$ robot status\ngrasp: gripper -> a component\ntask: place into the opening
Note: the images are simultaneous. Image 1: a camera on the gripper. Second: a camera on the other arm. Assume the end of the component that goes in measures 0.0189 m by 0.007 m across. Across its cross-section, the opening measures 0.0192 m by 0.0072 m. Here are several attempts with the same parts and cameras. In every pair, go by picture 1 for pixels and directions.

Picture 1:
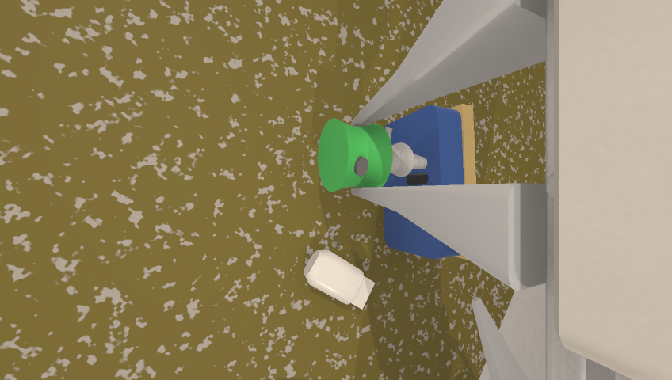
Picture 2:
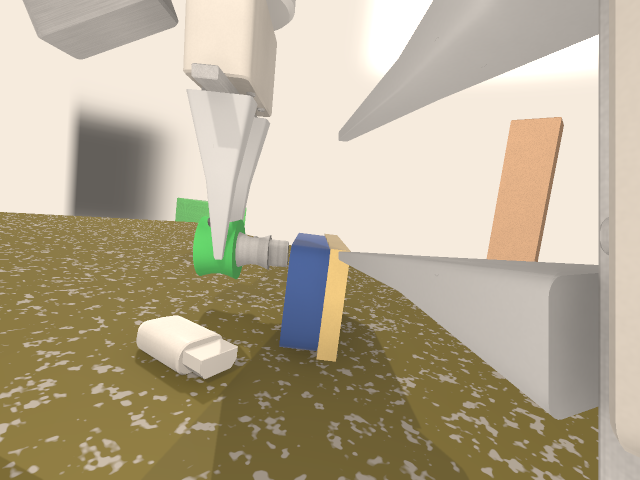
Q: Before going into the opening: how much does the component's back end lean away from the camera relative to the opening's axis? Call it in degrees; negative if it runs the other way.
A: 2
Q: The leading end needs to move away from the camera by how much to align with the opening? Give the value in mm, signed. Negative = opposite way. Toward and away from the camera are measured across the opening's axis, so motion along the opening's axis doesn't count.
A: 3.5
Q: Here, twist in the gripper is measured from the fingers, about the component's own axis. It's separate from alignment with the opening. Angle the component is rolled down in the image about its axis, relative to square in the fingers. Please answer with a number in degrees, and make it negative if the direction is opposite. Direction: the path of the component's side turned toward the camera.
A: 21
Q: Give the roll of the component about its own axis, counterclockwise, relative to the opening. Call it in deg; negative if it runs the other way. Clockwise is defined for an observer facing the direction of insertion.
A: -24
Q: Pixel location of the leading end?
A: (416, 160)

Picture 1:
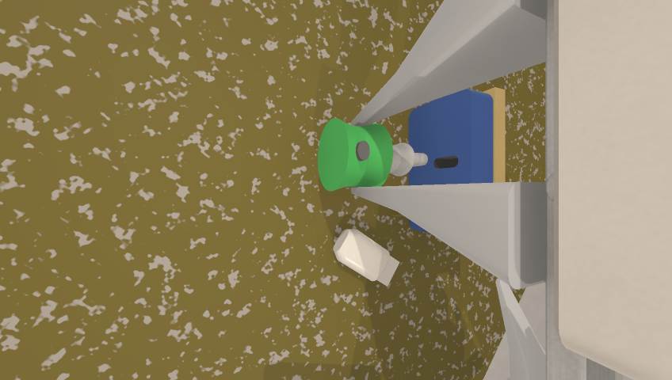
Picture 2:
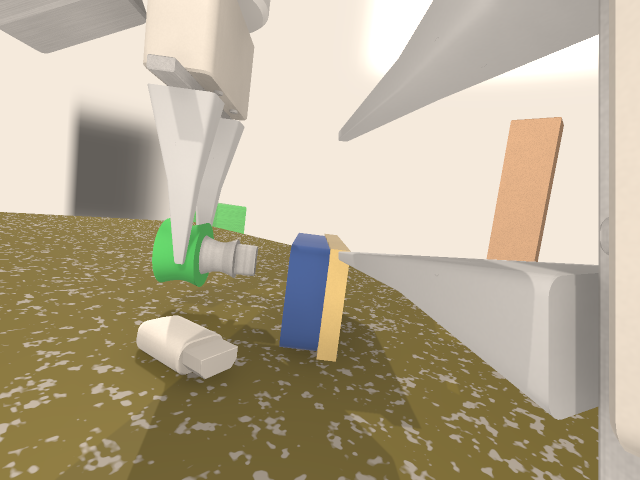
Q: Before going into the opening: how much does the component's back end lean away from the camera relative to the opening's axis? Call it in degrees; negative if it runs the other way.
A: 0
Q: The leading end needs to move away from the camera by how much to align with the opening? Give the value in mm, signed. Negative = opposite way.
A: 0.0
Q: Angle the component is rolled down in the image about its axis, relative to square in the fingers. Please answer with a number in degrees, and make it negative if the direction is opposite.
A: 0
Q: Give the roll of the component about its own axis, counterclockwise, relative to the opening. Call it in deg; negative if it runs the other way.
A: 0
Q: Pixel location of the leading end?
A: (416, 160)

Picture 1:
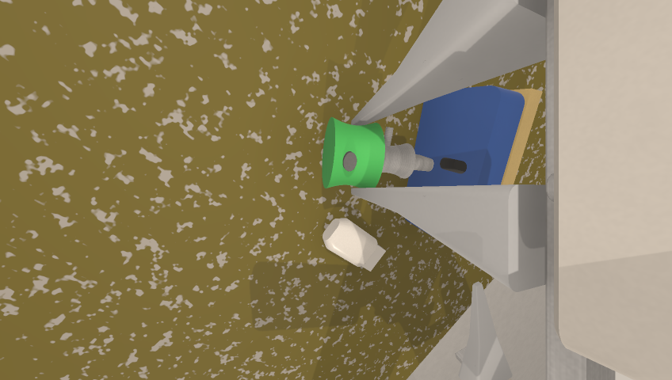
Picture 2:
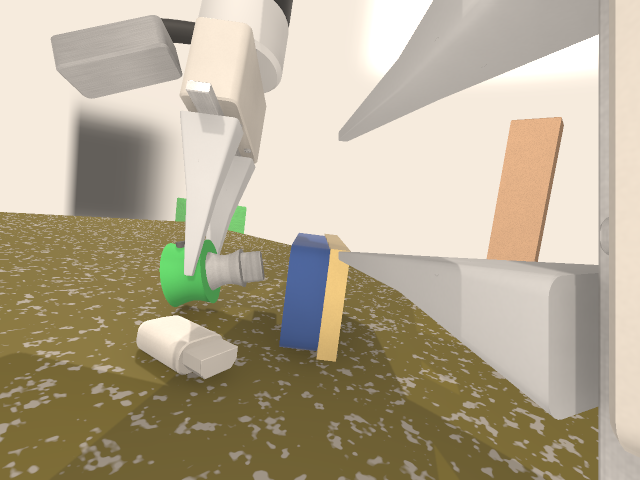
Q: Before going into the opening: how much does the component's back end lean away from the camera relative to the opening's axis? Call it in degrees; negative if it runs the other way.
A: 13
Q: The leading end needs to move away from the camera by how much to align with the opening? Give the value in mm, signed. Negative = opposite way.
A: -2.3
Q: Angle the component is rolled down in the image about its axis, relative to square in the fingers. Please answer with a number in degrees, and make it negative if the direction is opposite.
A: 17
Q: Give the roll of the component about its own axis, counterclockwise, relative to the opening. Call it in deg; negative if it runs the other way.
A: -1
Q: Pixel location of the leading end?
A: (424, 162)
